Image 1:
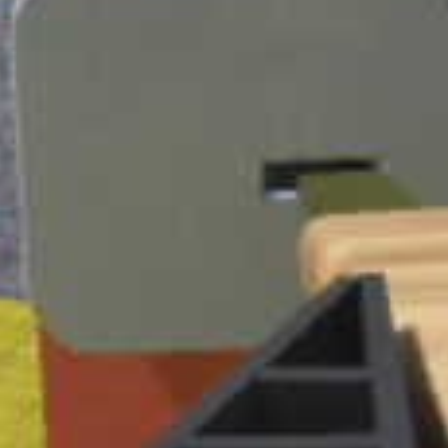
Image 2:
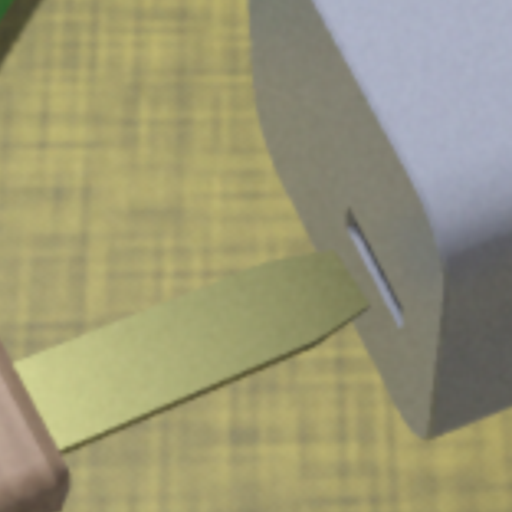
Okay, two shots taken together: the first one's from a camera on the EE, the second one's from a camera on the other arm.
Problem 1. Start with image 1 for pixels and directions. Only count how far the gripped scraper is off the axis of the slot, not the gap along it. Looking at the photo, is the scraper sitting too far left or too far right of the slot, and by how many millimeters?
Too far right, 1 mm
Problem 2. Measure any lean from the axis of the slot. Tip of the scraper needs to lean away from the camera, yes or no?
No
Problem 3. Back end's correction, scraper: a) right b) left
b
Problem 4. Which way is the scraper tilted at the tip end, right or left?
Left
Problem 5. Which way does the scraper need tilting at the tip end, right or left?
Right
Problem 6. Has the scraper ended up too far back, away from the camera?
No
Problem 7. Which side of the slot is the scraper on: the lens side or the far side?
the lens side
